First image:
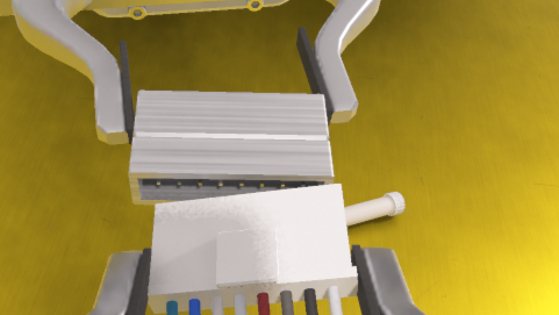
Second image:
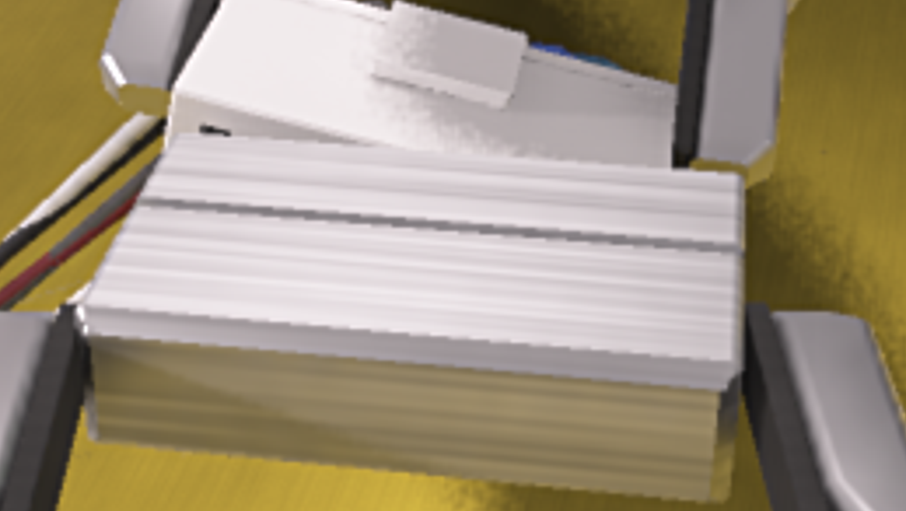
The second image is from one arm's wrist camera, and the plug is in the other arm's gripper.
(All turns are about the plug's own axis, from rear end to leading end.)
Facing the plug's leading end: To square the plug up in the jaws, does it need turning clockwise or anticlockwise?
Anticlockwise
